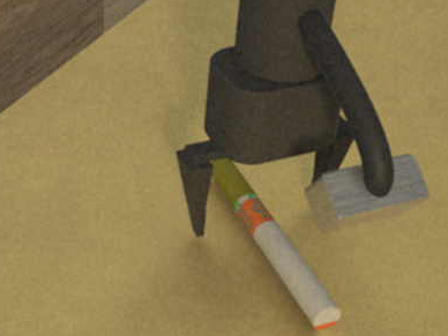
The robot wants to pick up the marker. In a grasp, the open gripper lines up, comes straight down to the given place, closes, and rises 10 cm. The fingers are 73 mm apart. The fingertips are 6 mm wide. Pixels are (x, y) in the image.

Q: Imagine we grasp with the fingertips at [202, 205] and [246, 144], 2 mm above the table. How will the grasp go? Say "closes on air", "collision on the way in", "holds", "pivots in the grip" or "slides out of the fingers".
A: slides out of the fingers
